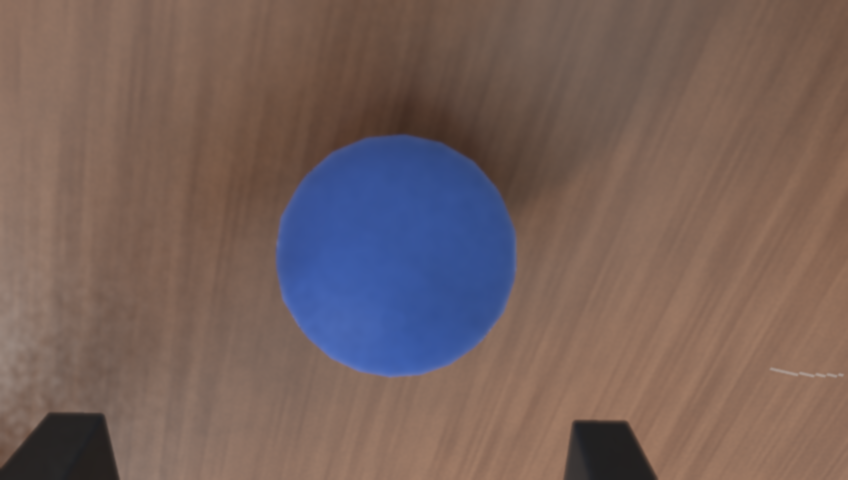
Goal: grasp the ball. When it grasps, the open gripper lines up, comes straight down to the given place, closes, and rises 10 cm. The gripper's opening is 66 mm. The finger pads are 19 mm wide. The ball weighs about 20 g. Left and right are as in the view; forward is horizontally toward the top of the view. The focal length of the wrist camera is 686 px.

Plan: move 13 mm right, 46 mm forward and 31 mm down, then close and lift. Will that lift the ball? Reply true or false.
false
